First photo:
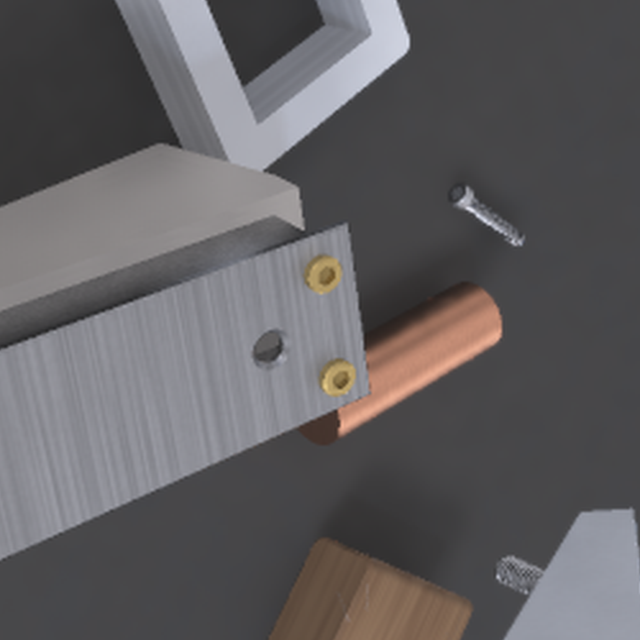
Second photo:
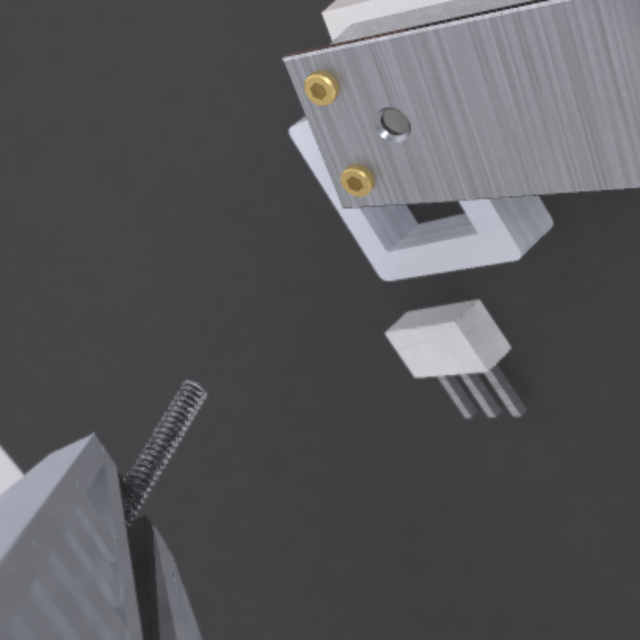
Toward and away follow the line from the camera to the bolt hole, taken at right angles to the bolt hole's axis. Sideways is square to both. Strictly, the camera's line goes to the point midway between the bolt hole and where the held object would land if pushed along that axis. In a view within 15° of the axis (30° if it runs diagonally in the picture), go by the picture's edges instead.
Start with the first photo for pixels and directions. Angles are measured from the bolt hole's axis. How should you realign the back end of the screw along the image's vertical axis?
Tilt it down
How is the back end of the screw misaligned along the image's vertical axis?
Tilted up
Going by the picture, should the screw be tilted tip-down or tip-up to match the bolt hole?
tip-up
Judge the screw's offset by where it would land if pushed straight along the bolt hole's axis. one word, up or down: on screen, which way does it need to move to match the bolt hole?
up
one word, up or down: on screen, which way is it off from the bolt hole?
down
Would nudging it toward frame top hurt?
No
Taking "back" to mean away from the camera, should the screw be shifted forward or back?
back
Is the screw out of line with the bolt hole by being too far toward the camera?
Yes
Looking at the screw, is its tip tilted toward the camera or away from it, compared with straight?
away
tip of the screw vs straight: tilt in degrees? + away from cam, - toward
+9°
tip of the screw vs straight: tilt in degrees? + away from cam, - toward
+9°
